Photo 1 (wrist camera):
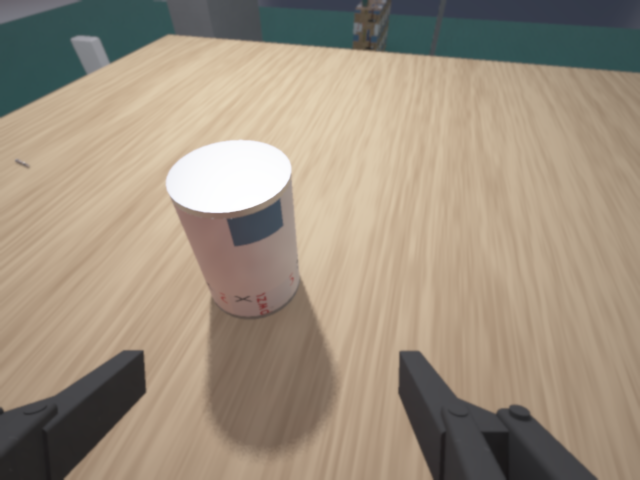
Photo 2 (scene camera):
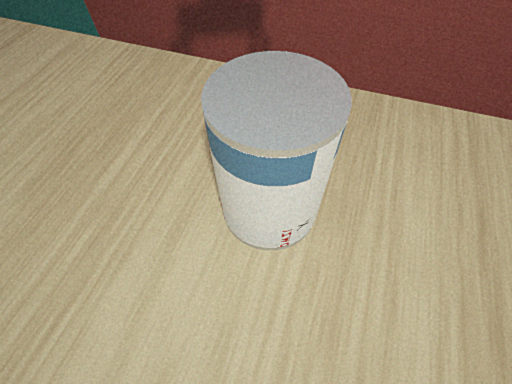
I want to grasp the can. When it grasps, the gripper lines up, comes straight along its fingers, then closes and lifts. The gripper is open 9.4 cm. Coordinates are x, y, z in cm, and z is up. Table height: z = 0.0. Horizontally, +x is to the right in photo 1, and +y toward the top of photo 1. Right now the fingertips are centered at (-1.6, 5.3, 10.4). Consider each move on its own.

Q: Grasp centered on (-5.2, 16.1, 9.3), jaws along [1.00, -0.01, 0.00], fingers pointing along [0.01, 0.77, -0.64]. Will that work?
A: Yes

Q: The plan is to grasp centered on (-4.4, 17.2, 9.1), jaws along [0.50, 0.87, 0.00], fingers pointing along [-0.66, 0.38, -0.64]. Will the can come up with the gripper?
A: Yes

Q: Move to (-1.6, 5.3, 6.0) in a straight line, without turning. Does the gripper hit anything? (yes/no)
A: no
